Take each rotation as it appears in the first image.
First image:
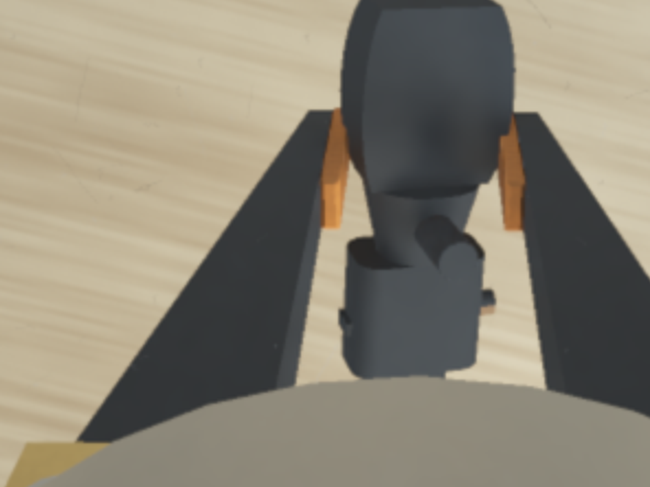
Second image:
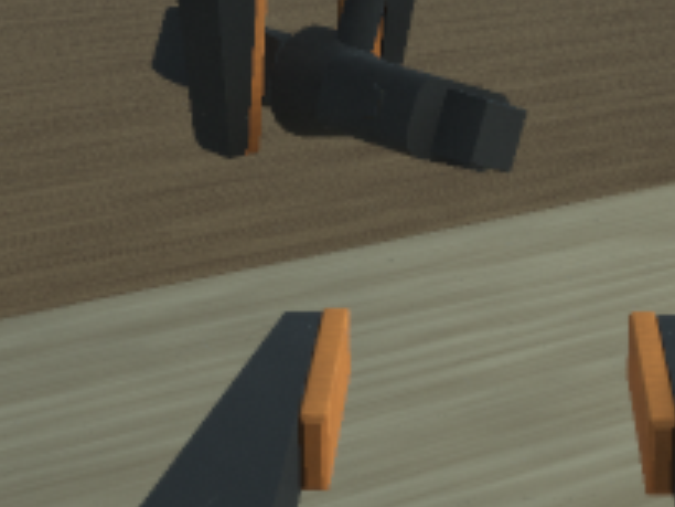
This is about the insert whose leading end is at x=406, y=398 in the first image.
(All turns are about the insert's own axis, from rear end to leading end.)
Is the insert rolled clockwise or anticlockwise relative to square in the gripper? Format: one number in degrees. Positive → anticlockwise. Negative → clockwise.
19.3
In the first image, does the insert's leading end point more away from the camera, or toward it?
Away
